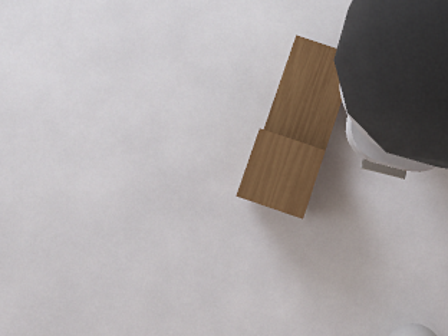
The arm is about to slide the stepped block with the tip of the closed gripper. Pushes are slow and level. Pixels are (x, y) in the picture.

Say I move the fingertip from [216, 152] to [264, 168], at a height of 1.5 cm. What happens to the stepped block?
It slides, and turns counterclockwise by about 15° (seen from above).
